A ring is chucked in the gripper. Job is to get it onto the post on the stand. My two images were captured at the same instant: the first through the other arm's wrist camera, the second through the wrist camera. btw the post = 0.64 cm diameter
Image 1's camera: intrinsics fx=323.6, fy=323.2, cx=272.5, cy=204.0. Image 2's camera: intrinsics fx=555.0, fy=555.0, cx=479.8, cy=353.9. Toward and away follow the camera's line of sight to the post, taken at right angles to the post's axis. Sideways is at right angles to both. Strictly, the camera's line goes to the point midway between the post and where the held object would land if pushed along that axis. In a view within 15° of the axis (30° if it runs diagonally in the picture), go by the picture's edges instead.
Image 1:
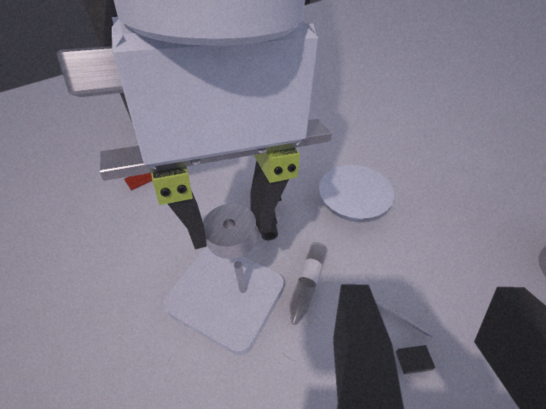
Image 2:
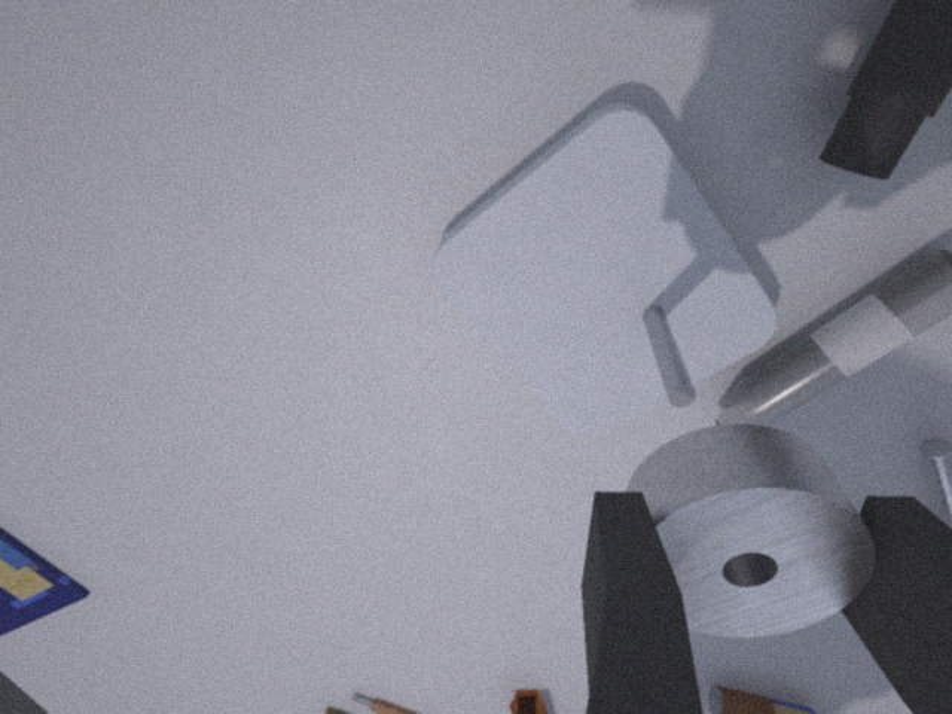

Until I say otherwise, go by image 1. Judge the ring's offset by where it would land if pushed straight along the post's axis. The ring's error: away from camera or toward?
Away from the camera.
